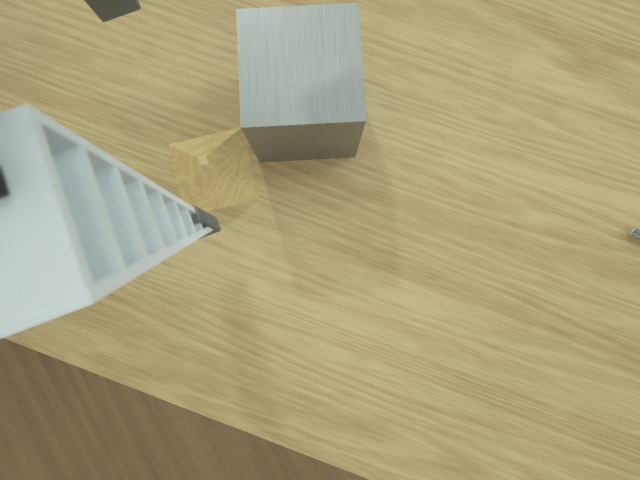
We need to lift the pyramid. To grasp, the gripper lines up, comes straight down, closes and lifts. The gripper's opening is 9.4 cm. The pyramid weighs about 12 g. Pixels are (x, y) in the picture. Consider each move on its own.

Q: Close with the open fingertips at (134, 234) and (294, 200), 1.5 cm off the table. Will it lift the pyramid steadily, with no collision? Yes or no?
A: No

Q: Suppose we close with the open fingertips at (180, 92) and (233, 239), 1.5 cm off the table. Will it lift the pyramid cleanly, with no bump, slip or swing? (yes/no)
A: no
